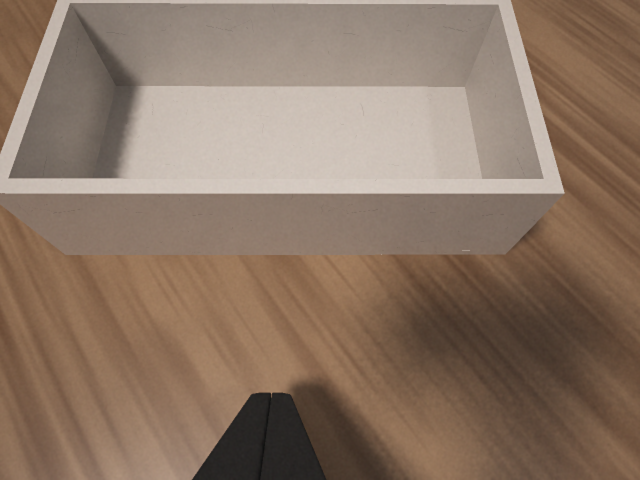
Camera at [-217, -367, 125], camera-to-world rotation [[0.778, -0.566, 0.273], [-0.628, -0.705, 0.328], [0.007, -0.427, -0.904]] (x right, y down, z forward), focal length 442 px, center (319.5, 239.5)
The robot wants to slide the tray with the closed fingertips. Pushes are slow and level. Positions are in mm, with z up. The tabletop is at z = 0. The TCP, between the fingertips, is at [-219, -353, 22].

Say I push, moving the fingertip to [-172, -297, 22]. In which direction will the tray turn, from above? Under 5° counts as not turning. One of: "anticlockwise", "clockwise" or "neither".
neither

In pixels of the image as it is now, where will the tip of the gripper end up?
[289, 133]

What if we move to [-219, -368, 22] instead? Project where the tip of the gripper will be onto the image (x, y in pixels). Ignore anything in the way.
[316, 461]

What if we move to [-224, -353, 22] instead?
[253, 413]

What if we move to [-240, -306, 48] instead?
[19, 255]
